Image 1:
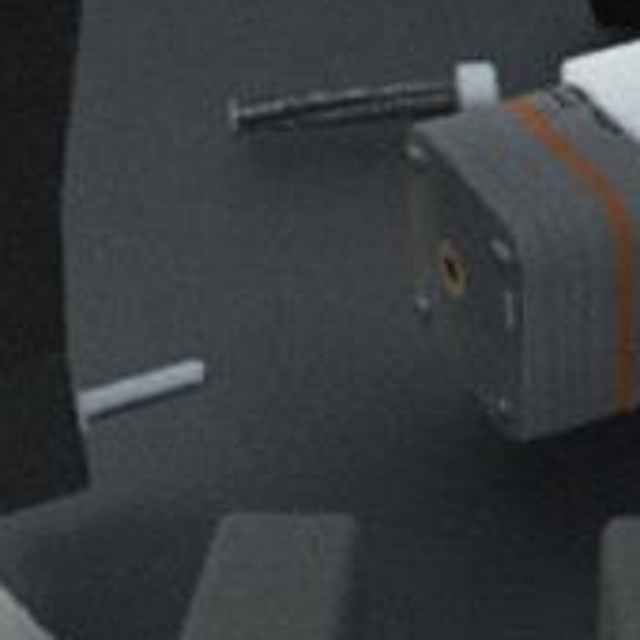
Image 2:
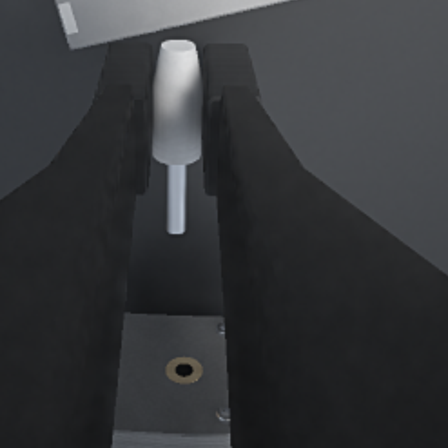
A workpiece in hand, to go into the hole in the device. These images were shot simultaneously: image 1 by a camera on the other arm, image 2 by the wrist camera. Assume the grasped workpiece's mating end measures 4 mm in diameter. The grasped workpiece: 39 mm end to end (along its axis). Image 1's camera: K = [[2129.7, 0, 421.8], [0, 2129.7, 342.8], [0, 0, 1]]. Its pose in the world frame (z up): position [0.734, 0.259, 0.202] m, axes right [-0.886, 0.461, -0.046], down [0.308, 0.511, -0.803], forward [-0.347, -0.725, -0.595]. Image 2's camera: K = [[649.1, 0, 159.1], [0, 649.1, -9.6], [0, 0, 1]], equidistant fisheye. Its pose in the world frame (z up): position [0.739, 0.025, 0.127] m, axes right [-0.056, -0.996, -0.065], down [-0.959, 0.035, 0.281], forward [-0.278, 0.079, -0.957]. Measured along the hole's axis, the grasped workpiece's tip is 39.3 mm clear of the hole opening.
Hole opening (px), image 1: [451, 269]
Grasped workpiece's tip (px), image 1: [203, 372]
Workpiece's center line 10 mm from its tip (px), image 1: [134, 393]
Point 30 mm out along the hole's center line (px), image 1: [257, 327]
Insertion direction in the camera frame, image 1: [0.91, -0.28, 0.31]
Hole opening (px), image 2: [184, 370]
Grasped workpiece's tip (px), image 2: [175, 230]
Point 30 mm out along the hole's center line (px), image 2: [187, 275]
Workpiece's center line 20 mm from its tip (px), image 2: [177, 143]
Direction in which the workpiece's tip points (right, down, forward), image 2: [0.00, 0.96, 0.28]
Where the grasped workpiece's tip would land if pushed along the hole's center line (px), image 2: [173, 360]
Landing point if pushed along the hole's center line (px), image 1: [459, 295]
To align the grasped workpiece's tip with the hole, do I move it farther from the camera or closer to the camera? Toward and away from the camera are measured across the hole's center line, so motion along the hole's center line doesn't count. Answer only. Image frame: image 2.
Closer
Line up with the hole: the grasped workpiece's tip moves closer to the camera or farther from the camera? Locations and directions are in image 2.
Closer
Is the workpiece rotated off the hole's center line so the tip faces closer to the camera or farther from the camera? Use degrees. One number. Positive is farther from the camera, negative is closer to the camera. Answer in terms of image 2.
0
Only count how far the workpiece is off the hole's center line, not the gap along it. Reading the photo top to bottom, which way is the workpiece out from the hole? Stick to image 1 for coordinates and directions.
Toward the bottom
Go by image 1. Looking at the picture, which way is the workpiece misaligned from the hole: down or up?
Down
